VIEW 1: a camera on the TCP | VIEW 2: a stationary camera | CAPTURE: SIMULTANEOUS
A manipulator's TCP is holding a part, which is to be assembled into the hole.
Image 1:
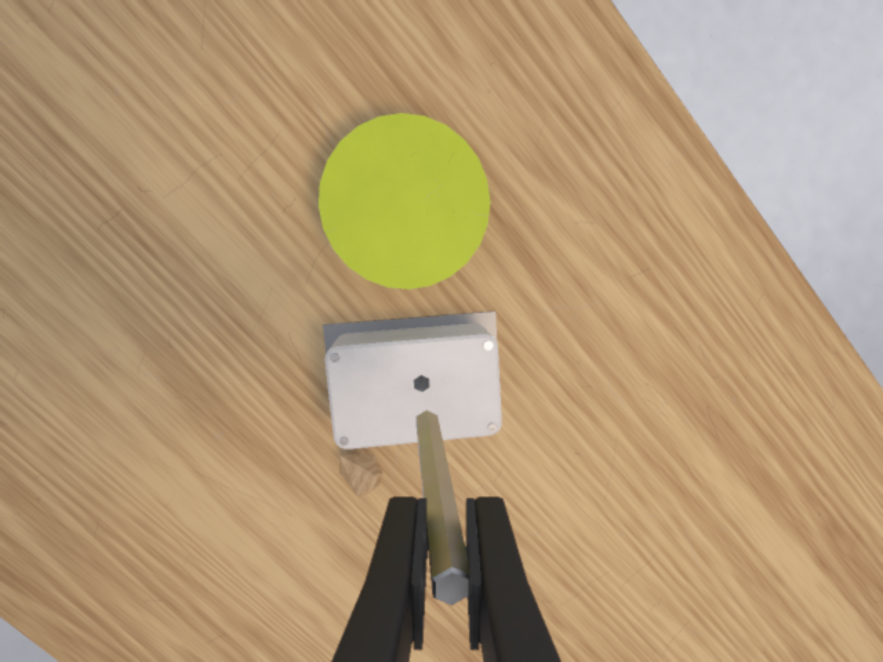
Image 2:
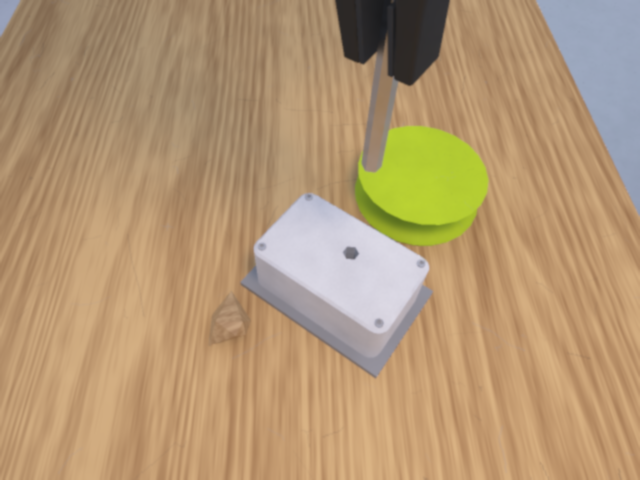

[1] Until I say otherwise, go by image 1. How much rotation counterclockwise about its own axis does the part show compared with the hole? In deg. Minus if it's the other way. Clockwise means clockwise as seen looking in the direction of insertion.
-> -4
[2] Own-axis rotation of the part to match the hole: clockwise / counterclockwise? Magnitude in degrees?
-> Counterclockwise, 4 degrees
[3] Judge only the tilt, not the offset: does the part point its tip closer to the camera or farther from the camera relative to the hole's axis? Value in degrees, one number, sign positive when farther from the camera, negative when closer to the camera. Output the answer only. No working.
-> -3
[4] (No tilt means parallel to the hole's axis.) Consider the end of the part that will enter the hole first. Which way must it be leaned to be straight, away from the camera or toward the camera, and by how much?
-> Away from the camera, 3°
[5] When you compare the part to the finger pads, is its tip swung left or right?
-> Left
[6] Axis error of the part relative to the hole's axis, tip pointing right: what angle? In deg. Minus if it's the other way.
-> -1
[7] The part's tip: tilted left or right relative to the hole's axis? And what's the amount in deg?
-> Left, 1 degree
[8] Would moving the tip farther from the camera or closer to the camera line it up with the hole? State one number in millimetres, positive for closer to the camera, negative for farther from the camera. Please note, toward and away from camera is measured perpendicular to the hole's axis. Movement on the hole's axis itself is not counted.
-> -6
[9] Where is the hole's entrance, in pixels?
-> (421, 383)
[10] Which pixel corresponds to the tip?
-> (426, 420)
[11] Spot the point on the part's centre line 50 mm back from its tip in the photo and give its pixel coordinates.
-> (438, 495)
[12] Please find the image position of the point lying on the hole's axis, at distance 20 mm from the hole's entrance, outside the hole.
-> (422, 395)
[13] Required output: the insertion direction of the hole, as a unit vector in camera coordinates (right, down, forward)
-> [-0.08, -0.17, 0.98]
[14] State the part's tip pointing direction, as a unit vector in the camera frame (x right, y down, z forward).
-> [-0.10, -0.21, 0.97]
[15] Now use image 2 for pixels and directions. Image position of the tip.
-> (371, 166)
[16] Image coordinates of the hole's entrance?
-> (350, 252)
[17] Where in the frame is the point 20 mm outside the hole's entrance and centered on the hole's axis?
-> (354, 233)
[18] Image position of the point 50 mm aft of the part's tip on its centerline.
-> (385, 79)
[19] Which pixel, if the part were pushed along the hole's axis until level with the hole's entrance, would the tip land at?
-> (356, 246)
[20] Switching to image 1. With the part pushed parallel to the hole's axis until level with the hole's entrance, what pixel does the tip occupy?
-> (421, 373)
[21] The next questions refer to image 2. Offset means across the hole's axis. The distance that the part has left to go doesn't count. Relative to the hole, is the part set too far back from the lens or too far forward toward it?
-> Too far back from the lens, 5 mm.
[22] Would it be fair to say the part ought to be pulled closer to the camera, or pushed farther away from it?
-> pulled
